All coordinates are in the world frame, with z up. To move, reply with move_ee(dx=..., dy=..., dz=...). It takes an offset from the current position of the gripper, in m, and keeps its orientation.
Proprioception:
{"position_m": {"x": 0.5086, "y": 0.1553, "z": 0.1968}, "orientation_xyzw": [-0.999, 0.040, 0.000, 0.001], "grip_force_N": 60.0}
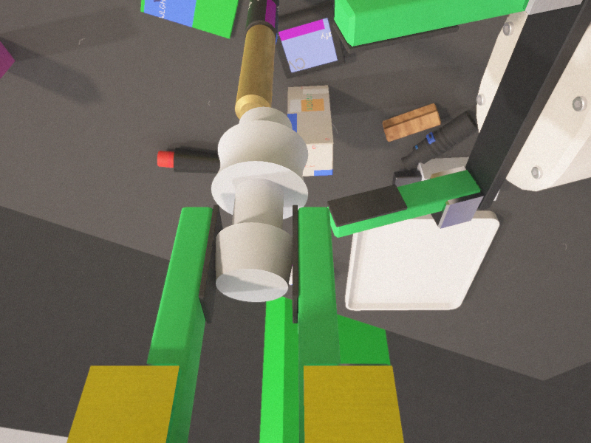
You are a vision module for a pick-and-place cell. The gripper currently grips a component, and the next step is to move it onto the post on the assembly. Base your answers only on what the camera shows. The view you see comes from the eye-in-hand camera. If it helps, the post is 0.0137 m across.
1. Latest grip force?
60.0 N

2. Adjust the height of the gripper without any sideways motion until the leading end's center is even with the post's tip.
move_ee(dx=0.0000, dy=0.0000, dz=-0.0078)
